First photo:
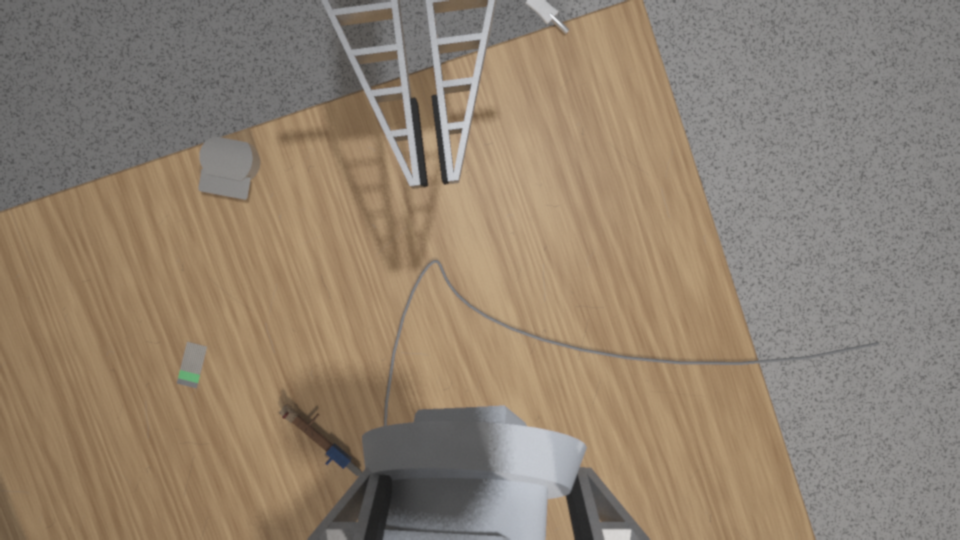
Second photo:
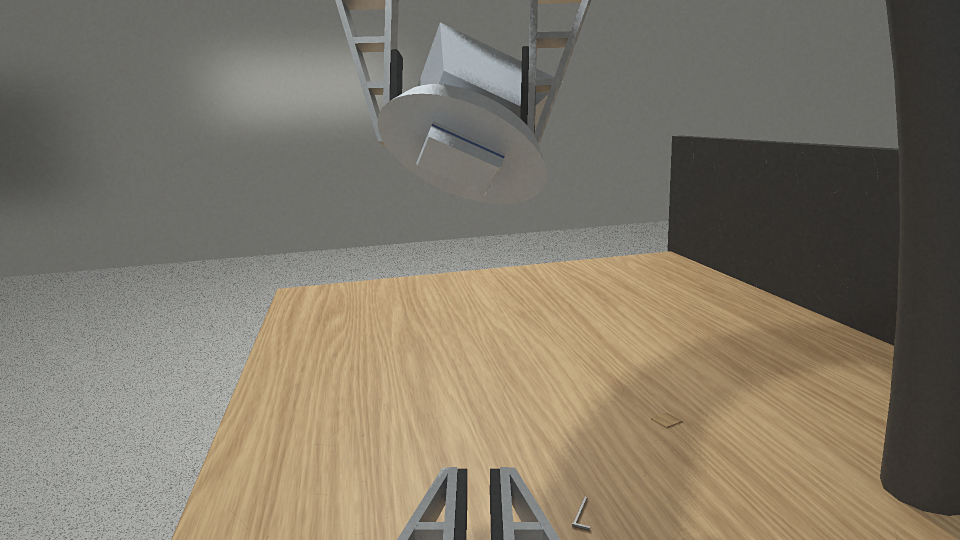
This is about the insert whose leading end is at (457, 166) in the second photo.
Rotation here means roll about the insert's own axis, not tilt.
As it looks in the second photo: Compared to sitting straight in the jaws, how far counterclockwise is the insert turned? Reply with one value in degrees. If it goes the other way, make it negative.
-26
